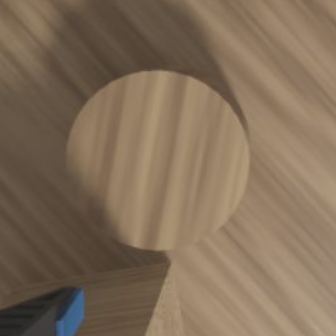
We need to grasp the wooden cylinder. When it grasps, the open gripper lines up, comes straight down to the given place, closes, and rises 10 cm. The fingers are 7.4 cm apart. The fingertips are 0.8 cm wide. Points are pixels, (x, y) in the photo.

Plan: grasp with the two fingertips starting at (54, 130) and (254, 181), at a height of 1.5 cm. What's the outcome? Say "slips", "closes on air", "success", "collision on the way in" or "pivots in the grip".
success
